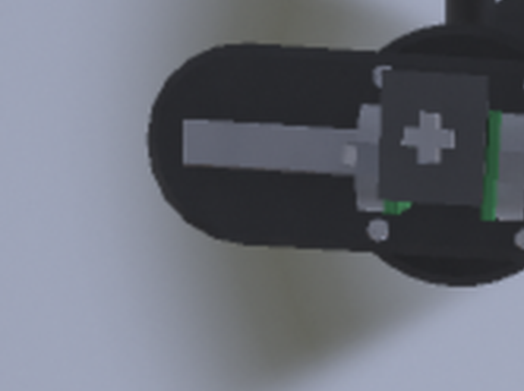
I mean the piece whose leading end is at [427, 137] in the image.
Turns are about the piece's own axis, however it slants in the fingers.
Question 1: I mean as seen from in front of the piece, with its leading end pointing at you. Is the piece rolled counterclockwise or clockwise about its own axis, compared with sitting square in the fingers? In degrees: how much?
0°
